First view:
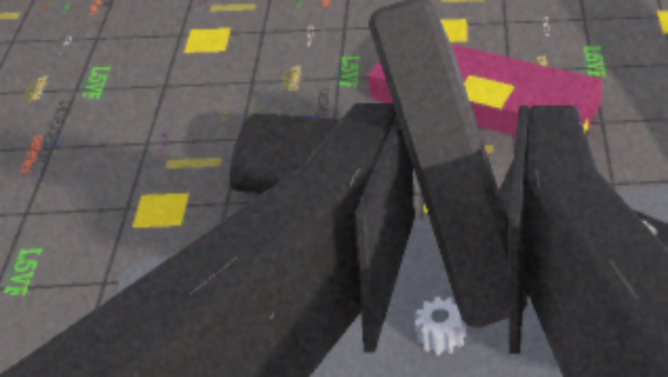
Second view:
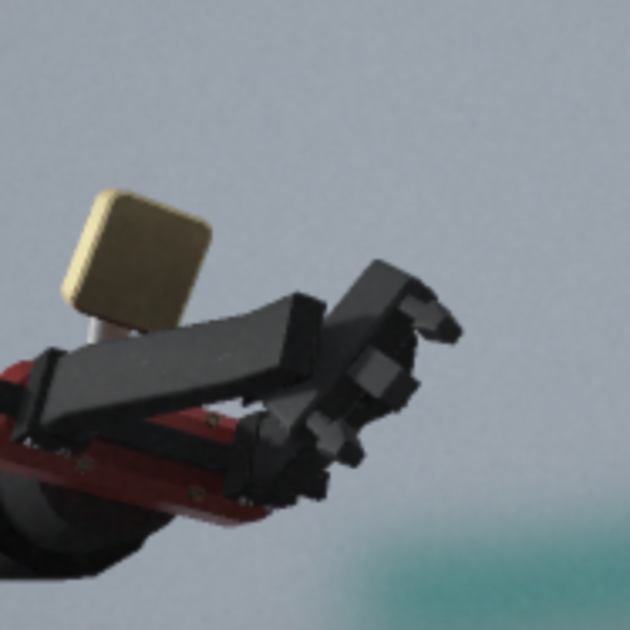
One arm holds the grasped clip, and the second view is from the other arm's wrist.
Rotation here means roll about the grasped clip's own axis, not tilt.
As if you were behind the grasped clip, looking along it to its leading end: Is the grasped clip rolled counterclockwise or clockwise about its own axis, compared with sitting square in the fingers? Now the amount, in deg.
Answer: 19° counterclockwise
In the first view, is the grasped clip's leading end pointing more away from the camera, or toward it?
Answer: Away
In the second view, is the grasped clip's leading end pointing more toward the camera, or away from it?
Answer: Toward
